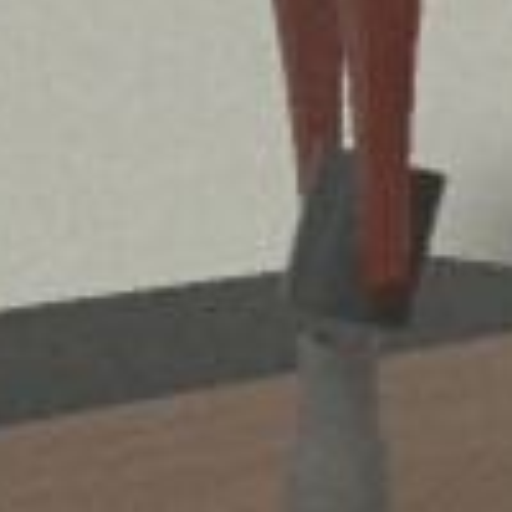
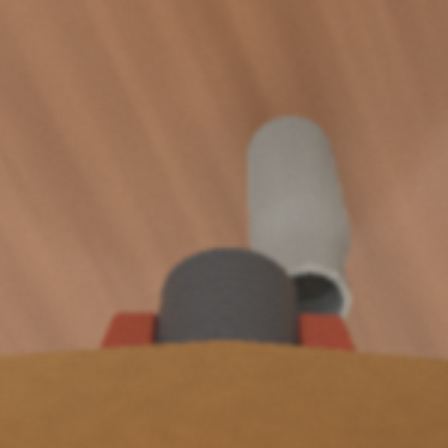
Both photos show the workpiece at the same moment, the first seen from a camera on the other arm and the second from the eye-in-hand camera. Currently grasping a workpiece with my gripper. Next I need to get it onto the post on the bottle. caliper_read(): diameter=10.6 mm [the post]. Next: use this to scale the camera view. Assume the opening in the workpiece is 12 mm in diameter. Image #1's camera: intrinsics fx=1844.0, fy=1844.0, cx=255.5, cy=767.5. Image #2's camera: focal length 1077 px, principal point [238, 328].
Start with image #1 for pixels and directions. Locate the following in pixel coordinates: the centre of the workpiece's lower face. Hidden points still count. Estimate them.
[343, 314]
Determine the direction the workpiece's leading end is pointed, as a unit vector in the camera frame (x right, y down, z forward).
[-0.24, 0.92, 0.32]
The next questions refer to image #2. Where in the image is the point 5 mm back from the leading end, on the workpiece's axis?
[228, 327]
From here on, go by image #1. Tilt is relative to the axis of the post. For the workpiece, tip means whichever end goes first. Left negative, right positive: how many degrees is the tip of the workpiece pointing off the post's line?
-14°
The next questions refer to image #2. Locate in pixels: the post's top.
[308, 303]
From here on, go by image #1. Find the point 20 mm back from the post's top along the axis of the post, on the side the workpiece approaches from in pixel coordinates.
[339, 177]
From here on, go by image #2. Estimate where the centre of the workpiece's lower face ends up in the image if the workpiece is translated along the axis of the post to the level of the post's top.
[228, 280]
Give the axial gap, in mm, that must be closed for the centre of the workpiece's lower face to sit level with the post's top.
5 mm
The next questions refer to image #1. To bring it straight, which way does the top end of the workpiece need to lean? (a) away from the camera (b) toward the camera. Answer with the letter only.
b
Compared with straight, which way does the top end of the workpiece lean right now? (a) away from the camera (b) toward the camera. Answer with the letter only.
a
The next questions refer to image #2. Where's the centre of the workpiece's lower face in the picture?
[228, 298]
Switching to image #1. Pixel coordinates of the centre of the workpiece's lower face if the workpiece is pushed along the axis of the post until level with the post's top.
[343, 353]
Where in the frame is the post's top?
[339, 338]
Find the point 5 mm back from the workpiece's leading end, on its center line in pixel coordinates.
[353, 273]
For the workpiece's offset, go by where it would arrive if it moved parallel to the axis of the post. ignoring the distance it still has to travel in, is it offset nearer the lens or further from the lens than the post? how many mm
nearer the lens, 10 mm
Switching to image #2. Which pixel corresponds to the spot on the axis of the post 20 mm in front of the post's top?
[319, 387]
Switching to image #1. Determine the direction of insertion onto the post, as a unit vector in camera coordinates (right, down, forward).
[0.01, 0.92, 0.39]
